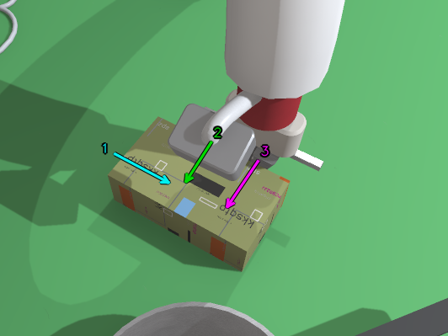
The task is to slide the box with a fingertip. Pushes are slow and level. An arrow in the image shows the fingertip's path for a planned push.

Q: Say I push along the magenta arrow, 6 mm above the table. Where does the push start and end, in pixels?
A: From (258, 160) to (227, 206)

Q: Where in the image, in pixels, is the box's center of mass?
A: (198, 191)

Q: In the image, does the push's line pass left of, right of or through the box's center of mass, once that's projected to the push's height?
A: Right of it

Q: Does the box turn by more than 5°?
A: Yes.
